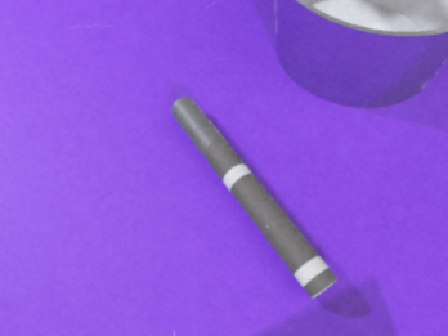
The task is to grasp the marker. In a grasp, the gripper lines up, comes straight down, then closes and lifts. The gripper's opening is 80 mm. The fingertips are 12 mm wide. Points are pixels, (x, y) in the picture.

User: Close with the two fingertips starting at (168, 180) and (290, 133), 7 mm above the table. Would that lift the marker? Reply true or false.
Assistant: true
